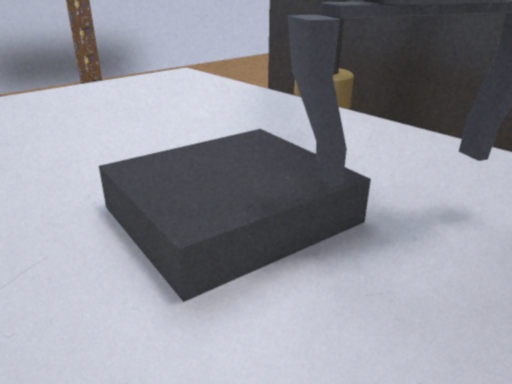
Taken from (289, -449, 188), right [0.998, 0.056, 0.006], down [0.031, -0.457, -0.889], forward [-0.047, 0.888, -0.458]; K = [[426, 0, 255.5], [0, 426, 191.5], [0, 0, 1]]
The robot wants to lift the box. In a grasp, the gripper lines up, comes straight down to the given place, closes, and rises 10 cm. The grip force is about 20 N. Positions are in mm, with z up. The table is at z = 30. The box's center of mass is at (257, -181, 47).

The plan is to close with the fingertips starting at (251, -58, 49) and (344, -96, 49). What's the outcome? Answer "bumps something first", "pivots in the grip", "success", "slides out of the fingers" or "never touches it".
never touches it
